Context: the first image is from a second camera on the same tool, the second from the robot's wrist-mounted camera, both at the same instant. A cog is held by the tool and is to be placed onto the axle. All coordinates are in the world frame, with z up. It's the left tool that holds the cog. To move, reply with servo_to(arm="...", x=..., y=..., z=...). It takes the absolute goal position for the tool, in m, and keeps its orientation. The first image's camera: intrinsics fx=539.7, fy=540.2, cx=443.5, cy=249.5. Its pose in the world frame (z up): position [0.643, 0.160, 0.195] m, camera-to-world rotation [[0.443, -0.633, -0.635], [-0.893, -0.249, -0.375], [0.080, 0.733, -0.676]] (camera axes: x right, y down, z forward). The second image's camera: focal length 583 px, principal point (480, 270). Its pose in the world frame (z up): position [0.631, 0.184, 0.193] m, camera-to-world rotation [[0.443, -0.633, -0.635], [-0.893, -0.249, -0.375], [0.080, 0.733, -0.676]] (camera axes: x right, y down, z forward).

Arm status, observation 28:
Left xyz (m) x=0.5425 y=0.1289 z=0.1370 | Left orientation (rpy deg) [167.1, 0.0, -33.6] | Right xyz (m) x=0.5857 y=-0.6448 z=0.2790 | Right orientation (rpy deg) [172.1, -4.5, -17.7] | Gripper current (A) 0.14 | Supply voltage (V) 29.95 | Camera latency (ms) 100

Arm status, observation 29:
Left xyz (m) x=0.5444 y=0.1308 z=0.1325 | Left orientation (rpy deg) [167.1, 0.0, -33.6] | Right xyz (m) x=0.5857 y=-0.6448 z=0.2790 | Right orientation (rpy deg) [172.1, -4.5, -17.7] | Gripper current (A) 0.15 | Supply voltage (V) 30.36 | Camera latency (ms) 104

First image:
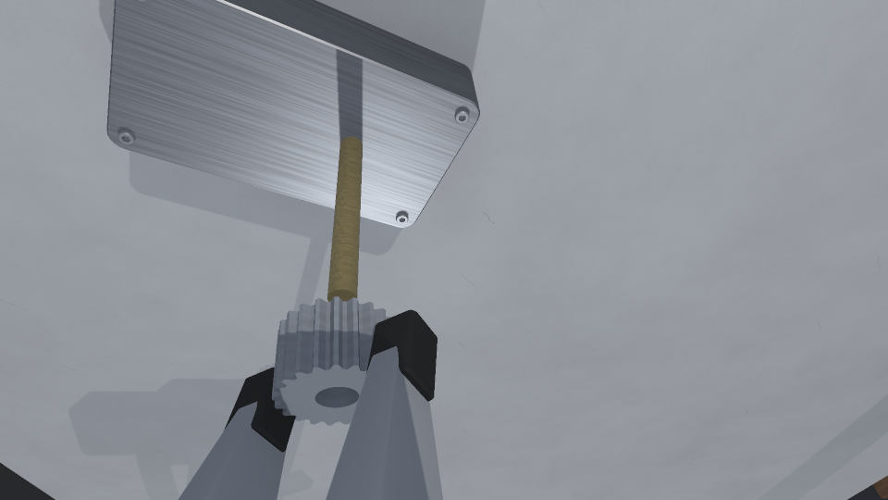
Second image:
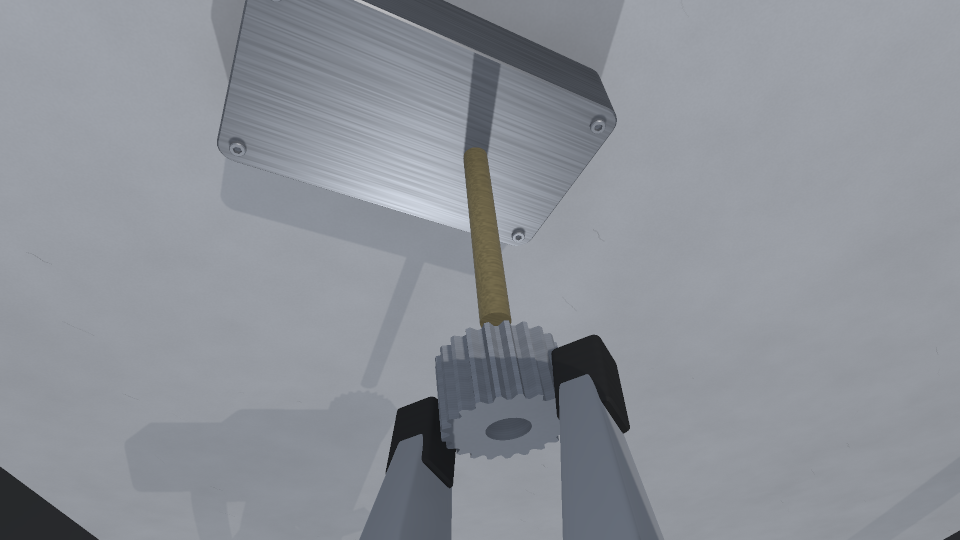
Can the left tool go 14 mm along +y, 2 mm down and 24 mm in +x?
servo_to(arm="left", x=0.5684, y=0.1448, z=0.1305)

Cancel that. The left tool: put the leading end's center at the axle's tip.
servo_to(arm="left", x=0.5452, y=0.1305, z=0.1237)
